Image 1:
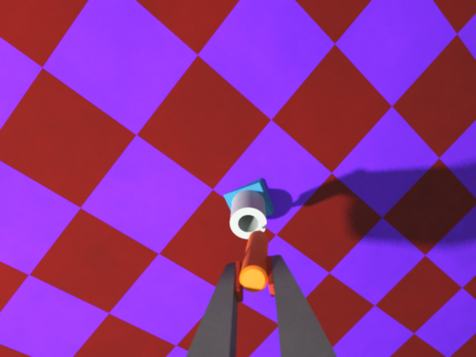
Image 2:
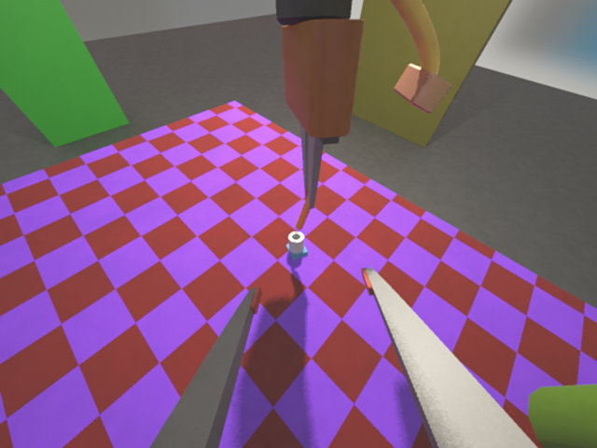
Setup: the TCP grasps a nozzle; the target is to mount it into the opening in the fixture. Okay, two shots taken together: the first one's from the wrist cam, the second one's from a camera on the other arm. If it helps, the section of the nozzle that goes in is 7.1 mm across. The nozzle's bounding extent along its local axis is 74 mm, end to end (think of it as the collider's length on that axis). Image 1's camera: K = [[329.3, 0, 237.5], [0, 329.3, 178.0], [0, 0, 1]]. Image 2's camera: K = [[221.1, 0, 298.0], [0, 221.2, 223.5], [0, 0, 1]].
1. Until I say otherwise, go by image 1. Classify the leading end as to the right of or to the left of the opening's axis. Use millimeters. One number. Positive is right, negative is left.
6.6
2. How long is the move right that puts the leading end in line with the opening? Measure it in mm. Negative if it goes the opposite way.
-6.6
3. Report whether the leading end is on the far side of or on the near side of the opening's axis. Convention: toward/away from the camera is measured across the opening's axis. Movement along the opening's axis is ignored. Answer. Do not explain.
Far side
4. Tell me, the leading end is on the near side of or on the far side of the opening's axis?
Far side
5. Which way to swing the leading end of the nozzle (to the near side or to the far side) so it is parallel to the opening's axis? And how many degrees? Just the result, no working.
19.3° to the near side
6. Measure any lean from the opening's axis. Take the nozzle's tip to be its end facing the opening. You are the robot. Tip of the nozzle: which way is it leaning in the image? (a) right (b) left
a
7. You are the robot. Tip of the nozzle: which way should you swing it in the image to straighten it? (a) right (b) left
b
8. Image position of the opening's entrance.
(248, 223)
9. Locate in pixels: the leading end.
(259, 230)
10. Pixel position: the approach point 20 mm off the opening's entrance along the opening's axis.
(248, 243)
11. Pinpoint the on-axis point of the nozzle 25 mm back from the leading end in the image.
(258, 242)
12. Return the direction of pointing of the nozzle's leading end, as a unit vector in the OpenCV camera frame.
[0.09, -0.09, 0.99]
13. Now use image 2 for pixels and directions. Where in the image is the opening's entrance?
(296, 236)
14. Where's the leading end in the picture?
(294, 238)
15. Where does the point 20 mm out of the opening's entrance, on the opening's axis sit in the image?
(295, 226)
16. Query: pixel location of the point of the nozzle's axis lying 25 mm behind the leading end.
(299, 224)
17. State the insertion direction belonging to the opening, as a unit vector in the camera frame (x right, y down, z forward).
[0.02, 0.76, 0.65]
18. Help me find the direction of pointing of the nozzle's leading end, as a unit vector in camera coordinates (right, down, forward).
[-0.31, 0.76, 0.58]
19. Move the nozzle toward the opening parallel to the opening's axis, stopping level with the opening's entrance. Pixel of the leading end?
(294, 240)
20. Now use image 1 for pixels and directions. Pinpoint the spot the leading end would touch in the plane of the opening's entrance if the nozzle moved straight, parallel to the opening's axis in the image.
(259, 227)
